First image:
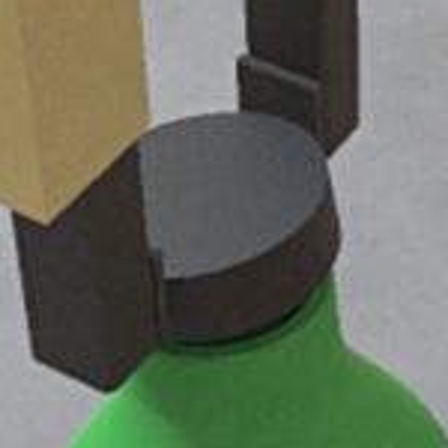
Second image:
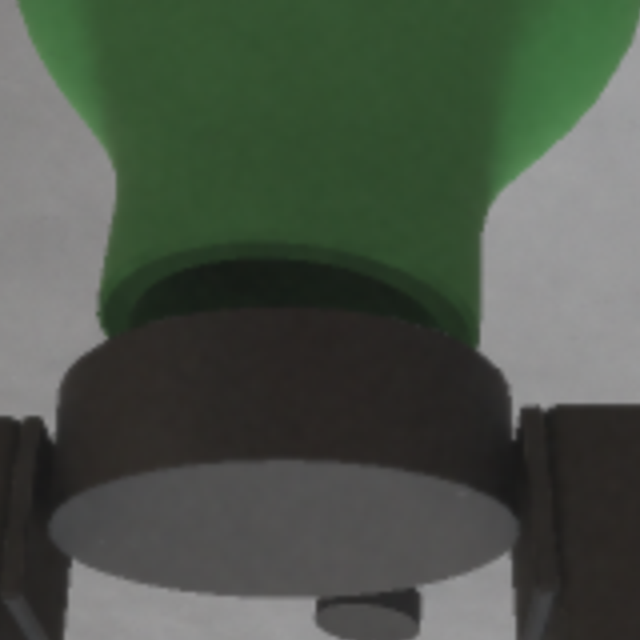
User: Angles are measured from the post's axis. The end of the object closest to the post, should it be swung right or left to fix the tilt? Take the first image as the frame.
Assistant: It should be swung left.
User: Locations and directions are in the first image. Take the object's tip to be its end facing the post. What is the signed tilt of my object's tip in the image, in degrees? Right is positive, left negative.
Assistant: 5°
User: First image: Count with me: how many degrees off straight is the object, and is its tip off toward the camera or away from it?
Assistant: 2 degrees, away from the camera.
